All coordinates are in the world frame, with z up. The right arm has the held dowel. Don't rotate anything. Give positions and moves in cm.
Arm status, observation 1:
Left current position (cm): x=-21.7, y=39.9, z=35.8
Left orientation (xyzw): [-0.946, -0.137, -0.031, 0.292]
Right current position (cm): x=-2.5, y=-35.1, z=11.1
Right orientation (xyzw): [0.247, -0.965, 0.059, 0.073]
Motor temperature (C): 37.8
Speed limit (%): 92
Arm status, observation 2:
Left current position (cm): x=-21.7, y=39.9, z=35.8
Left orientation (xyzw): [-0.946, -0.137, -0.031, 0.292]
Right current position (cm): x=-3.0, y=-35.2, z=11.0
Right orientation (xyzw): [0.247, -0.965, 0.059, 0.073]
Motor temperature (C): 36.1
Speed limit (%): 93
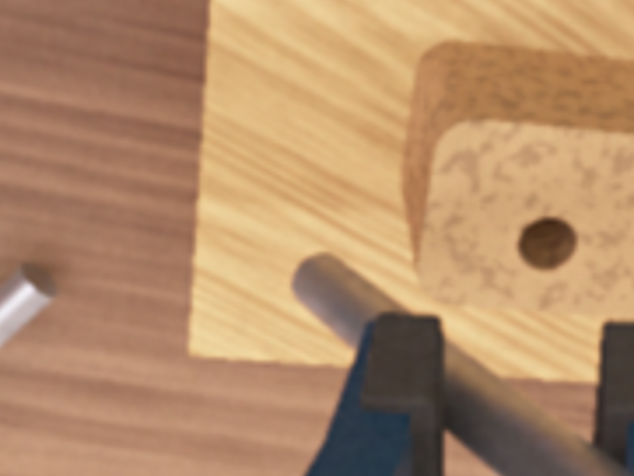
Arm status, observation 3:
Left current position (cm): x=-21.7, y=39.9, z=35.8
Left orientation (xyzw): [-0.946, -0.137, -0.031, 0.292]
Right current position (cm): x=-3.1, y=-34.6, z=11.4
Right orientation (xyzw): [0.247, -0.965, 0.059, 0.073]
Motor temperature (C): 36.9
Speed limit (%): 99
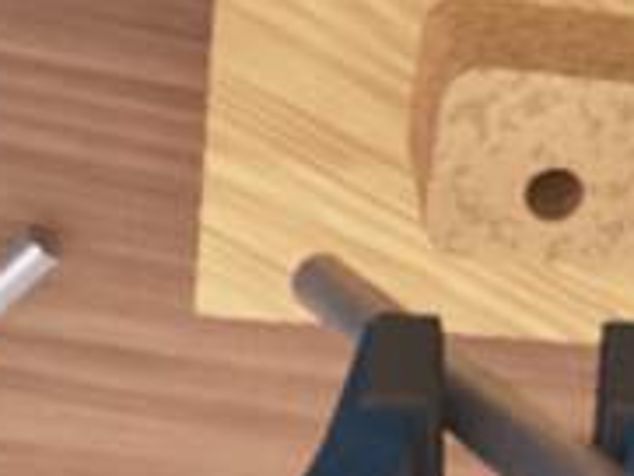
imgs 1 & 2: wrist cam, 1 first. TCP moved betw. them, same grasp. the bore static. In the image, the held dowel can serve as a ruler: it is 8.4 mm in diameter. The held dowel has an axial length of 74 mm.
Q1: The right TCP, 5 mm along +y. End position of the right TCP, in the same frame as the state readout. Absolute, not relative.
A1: x=-3.1, y=-34.1, z=11.4
